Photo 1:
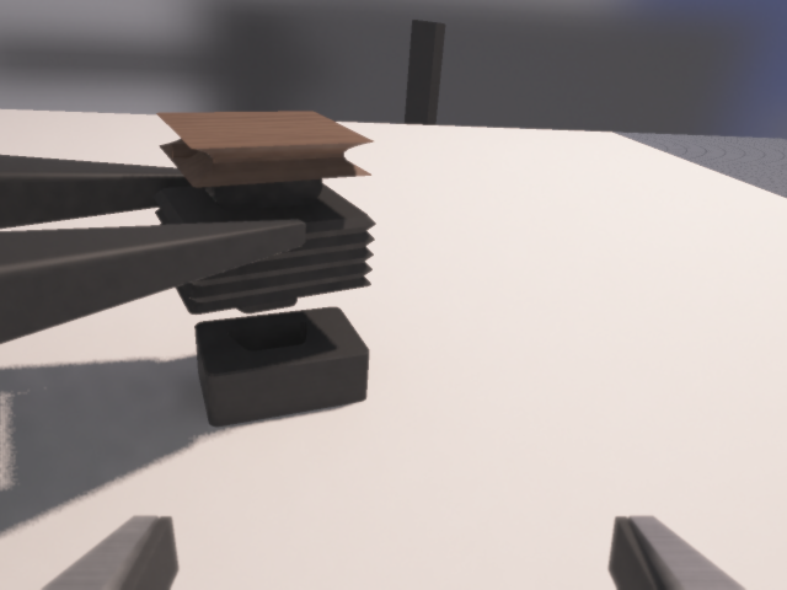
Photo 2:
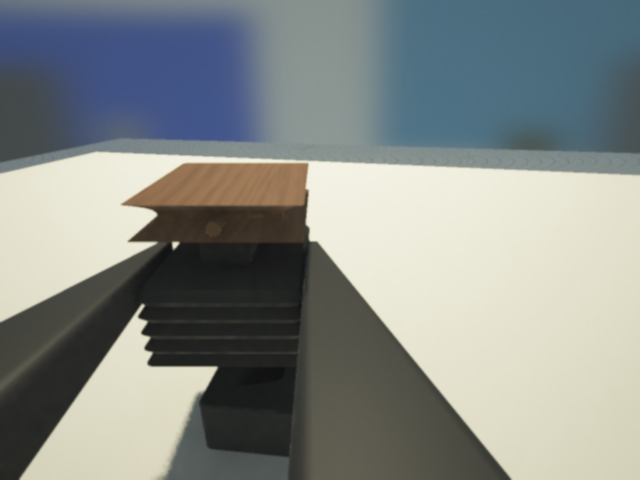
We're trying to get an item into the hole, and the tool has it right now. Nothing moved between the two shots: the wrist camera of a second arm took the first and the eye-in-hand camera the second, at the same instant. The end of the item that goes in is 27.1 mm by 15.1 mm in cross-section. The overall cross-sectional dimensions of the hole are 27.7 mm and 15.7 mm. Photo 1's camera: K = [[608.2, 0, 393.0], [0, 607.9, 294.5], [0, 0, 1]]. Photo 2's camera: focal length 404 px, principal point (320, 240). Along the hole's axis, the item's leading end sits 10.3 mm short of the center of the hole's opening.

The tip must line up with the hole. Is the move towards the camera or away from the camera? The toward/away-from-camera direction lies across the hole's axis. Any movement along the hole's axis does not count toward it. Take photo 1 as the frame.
Towards
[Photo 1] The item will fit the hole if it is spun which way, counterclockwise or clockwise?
clockwise
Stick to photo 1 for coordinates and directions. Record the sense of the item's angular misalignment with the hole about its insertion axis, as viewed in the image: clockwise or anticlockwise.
anticlockwise
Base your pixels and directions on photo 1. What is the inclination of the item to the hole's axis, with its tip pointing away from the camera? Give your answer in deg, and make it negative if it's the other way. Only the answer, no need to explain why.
1.4
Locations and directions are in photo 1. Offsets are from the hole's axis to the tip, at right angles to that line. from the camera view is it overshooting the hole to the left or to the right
to the left
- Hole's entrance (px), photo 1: (271, 336)
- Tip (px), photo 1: (264, 300)
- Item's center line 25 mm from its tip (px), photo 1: (263, 231)
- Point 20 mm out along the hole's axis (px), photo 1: (271, 282)
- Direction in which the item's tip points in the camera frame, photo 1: [-0.09, 0.89, 0.44]
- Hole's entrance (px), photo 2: (266, 360)
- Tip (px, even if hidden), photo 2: (245, 338)
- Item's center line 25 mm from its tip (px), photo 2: (240, 276)
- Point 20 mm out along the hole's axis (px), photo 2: (262, 314)
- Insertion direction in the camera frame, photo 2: [0.03, 0.92, 0.38]
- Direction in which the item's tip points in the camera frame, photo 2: [0.00, 0.92, 0.38]
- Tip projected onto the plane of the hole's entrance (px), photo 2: (248, 361)
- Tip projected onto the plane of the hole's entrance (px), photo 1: (264, 327)
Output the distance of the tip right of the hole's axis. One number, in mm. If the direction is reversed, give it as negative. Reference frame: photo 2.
-6.7
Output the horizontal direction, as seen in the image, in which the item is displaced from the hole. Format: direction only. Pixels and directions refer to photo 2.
left
